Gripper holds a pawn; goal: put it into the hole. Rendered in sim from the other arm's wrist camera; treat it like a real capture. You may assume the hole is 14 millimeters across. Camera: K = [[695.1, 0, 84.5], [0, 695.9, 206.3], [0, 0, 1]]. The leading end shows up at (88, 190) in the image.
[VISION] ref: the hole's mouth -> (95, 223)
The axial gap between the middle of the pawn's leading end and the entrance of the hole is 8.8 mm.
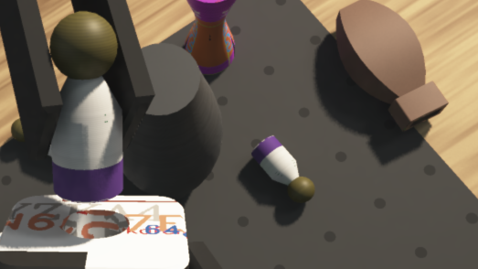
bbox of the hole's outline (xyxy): [61, 209, 129, 238]
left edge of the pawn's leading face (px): (56, 191)
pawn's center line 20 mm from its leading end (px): (84, 90)
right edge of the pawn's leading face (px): (120, 189)
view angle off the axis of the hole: 65°
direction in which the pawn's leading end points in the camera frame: [0.03, 0.91, 0.41]
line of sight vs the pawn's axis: 67°
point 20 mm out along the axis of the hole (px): (93, 130)
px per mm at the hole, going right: 4.9
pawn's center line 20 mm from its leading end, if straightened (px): (85, 90)
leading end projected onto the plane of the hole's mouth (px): (89, 230)
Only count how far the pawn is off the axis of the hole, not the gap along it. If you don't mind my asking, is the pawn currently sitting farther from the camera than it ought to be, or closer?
closer
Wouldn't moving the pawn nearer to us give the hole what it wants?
No
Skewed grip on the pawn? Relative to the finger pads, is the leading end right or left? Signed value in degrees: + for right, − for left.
+1
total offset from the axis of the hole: 4 mm
